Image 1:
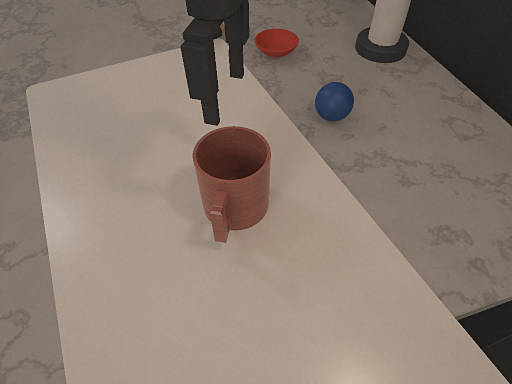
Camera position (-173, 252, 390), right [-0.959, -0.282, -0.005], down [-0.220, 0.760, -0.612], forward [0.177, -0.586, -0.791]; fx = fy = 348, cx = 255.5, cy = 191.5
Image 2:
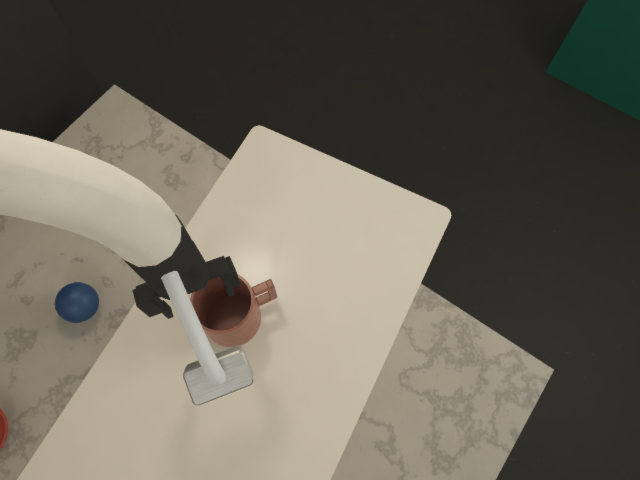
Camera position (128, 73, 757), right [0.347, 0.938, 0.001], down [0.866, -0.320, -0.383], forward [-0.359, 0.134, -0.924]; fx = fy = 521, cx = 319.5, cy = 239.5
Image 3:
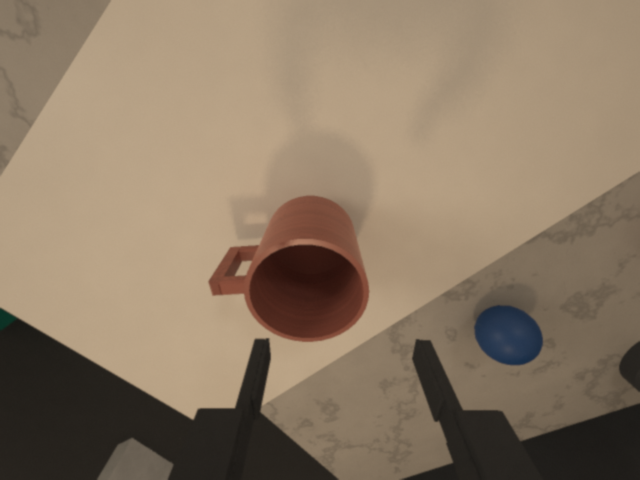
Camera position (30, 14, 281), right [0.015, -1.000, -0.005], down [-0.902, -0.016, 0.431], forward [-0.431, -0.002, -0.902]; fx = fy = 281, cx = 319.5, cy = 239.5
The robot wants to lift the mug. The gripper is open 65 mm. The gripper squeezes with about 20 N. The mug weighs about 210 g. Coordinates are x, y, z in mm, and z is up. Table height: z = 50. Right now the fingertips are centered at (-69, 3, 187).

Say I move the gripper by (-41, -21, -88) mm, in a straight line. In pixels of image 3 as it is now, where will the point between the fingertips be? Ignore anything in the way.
(358, 300)

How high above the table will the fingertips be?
49 mm

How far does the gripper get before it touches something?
About 92 mm

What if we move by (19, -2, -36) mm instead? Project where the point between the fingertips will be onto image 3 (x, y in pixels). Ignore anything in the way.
(343, 271)

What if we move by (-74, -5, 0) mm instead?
(344, 444)
